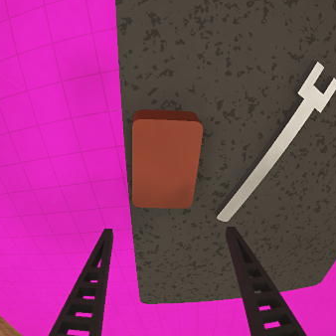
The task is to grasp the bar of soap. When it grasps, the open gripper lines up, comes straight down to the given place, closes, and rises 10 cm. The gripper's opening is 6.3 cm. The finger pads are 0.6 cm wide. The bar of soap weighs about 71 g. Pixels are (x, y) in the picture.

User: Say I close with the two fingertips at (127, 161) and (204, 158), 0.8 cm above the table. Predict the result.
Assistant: It's held firmly, and lifts cleanly.
